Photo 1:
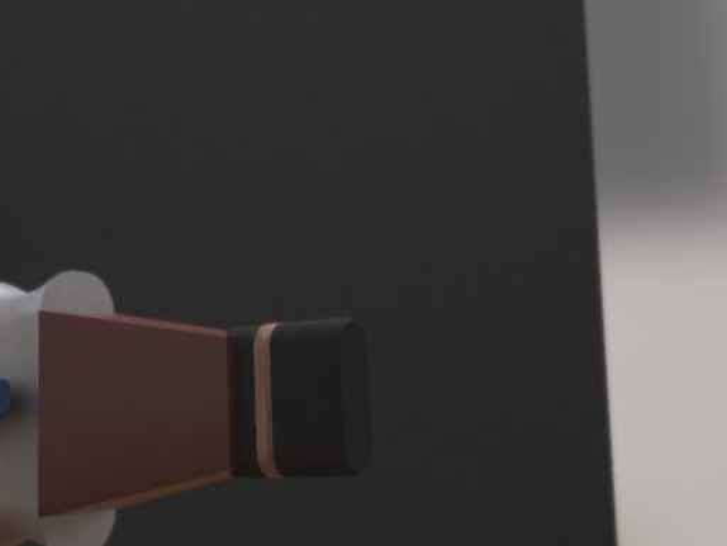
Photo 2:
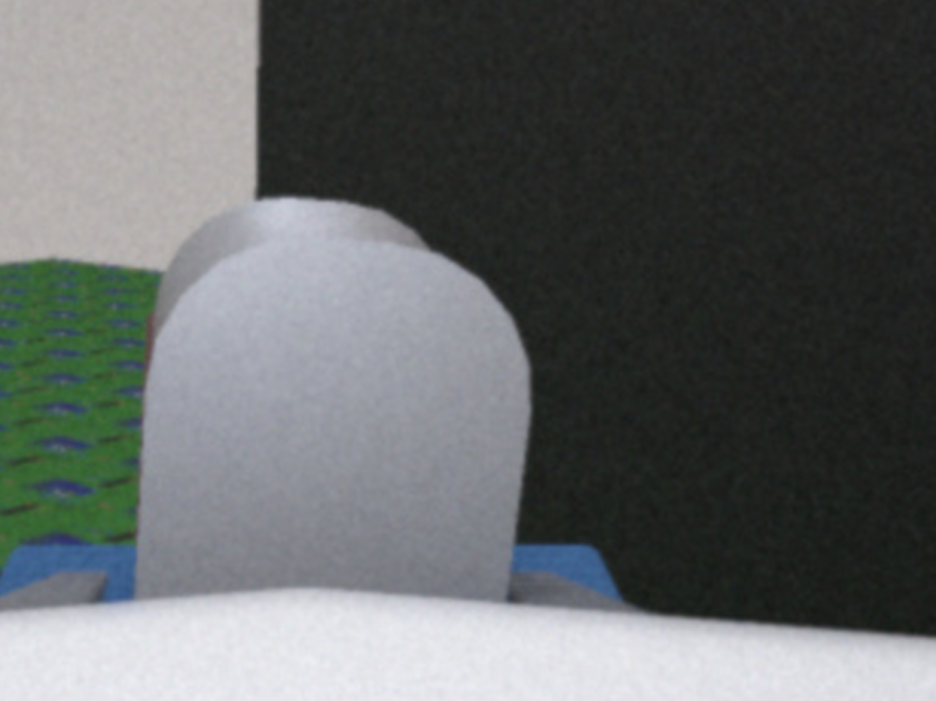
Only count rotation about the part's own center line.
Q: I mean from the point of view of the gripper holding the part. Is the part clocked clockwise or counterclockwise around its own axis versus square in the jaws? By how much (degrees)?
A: 5 degrees clockwise
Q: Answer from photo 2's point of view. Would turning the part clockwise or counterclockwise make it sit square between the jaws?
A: counterclockwise
